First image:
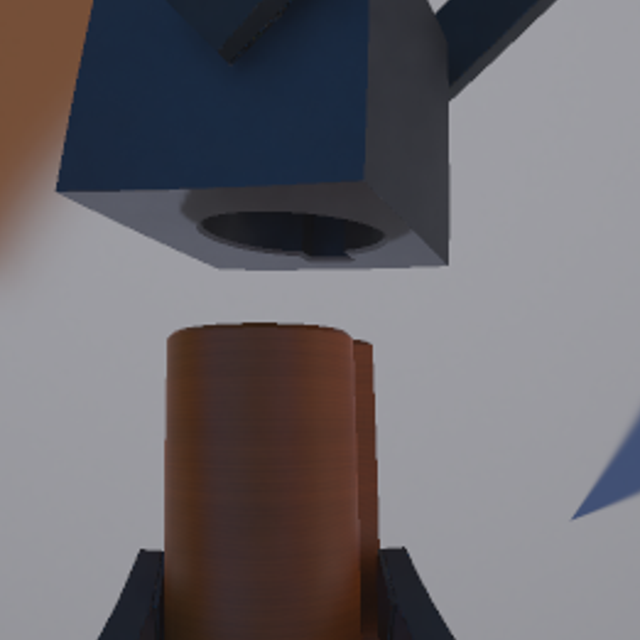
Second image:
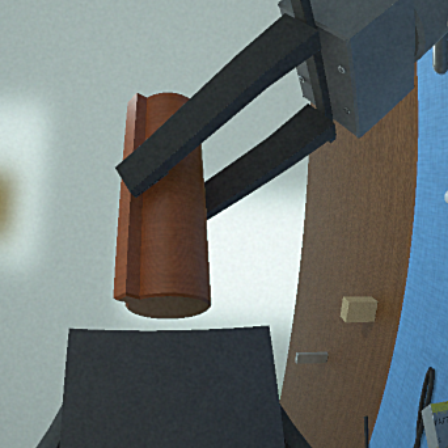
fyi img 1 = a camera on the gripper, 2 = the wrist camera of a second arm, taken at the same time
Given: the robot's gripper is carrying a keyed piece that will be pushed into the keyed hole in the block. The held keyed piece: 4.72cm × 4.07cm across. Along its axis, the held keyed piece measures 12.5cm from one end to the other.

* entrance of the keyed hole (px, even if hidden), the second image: (170, 350)
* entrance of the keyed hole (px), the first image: (292, 236)
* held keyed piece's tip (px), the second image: (168, 308)
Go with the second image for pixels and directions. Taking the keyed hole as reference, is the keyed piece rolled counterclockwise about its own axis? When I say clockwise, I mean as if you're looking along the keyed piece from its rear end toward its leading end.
yes
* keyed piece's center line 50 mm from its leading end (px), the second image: (167, 217)
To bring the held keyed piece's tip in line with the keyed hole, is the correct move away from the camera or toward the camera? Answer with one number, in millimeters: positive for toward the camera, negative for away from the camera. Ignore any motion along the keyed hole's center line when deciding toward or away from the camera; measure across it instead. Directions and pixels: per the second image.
+6
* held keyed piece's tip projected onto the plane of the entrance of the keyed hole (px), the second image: (169, 354)
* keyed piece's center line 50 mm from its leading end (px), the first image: (261, 560)
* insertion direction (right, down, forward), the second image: [0.03, 0.70, -0.72]
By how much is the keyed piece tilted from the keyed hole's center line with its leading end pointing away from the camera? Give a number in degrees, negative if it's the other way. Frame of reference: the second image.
+6
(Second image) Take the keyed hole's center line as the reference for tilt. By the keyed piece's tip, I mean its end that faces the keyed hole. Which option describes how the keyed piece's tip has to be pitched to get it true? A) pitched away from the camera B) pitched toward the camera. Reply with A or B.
B
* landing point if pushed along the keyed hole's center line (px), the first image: (268, 237)
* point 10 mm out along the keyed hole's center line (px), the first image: (289, 280)
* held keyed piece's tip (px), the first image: (260, 336)
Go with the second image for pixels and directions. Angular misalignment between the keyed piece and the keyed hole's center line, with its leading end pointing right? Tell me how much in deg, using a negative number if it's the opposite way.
-1
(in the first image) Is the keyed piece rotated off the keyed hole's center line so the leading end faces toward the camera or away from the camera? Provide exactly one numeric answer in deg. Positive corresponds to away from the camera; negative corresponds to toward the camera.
+3
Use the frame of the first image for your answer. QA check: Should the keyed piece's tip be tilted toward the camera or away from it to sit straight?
The tip should be tilted 3° toward the camera.
